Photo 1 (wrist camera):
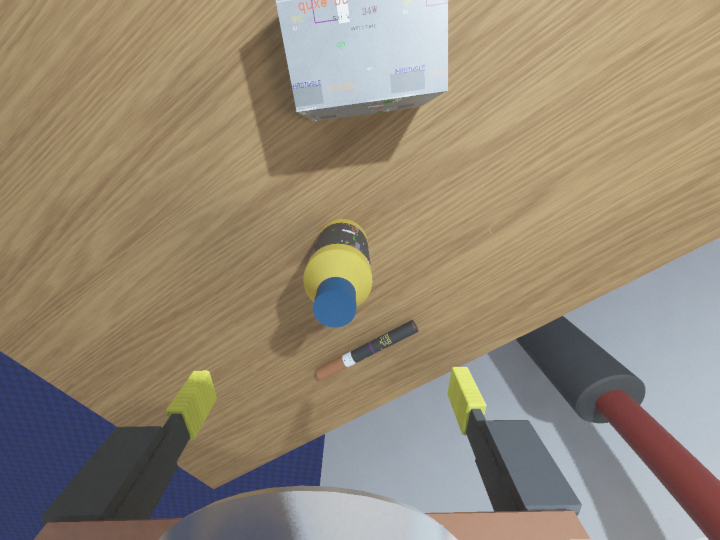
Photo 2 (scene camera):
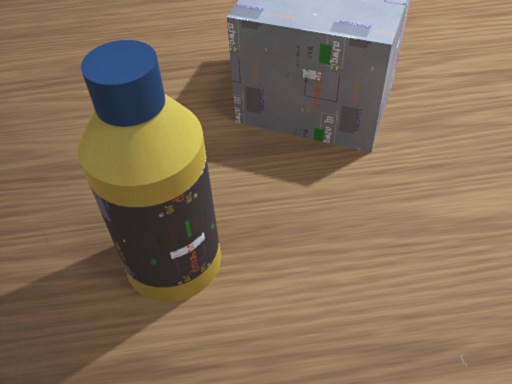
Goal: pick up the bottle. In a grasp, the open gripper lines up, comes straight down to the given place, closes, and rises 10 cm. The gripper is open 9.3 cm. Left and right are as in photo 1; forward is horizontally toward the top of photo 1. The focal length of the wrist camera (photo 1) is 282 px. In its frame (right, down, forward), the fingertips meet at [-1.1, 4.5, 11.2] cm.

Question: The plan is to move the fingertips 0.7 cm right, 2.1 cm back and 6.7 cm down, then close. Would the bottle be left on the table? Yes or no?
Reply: Yes
